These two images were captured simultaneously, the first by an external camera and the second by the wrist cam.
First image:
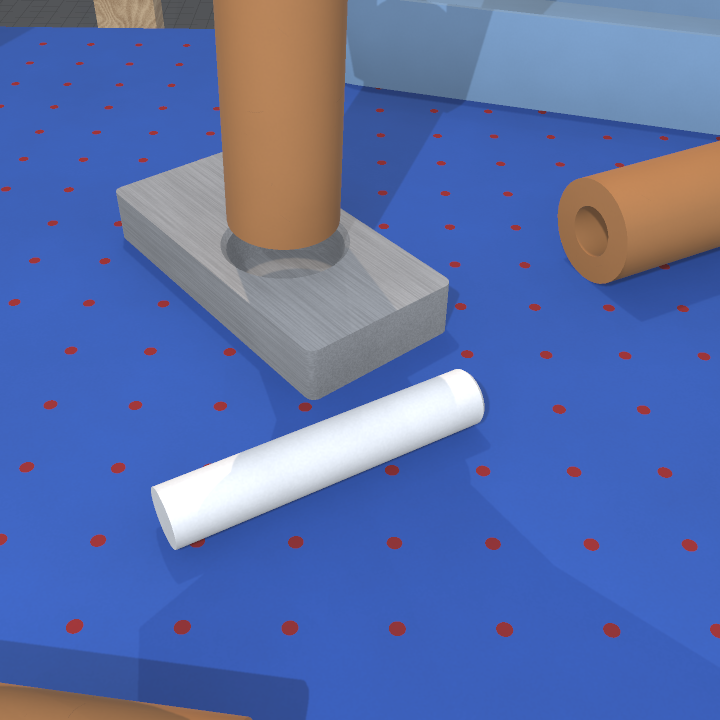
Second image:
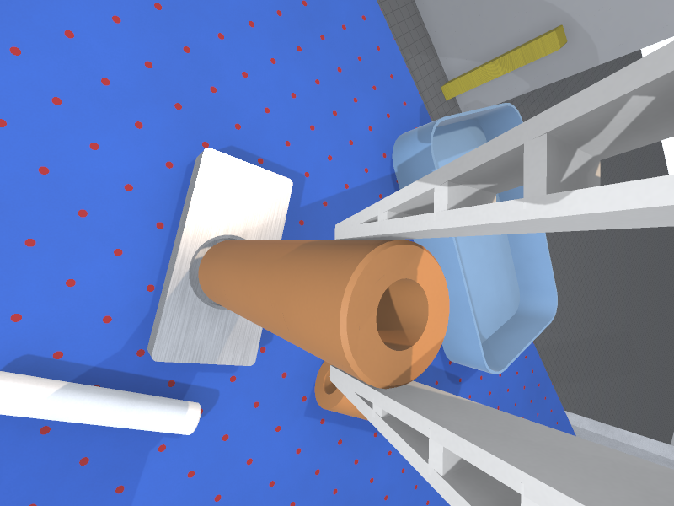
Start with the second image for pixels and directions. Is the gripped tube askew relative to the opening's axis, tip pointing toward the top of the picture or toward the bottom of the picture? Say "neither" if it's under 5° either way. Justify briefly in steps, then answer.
Tip at [233, 272]
50 mm back along its center line: [269, 281]
If it were straight, that would be at [269, 276]
The difference has a component of 4.9 px toward the bottom of the picture
At about 2.28 px/mm, that's 4.9 / 2.28 = 2.1 mm
Its tail end leans asin(2.1 / 50) = 2° that way, so its tip points toward the top of the picture
Final answer: neither
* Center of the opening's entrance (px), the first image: [285, 241]
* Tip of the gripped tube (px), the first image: [283, 217]
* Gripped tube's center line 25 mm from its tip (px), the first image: [282, 148]
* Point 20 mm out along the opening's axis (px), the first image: [282, 188]
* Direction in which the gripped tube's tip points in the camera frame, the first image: [-0.04, 0.75, 0.66]
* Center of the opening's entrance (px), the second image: [228, 272]
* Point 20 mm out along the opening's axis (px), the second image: [240, 273]
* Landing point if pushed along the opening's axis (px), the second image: [228, 272]
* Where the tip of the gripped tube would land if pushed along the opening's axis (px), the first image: [284, 241]
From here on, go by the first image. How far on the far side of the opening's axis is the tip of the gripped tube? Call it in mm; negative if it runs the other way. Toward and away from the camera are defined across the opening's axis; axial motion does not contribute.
-0.3
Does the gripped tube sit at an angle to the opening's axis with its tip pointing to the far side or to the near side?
Far side
